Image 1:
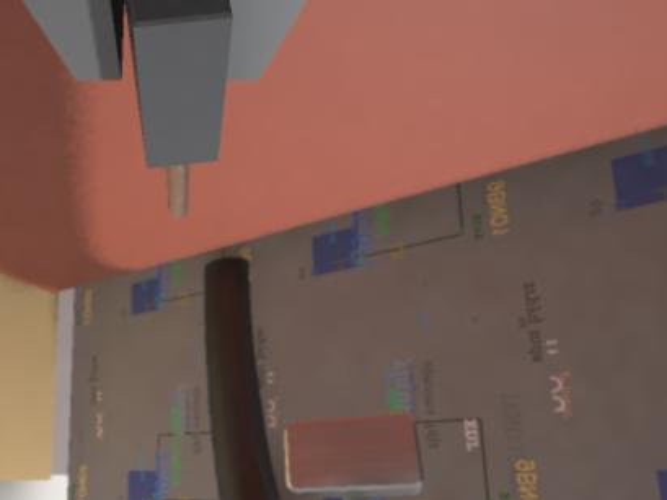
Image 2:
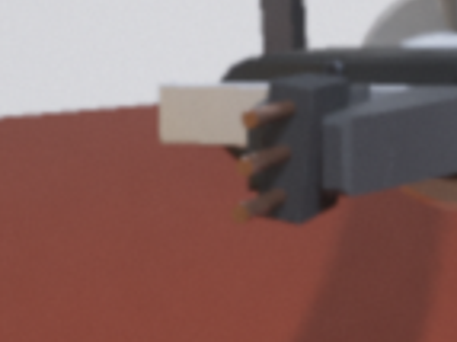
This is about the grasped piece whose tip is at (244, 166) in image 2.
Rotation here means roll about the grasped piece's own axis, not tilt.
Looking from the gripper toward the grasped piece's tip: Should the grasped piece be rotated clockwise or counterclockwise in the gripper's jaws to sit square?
clockwise
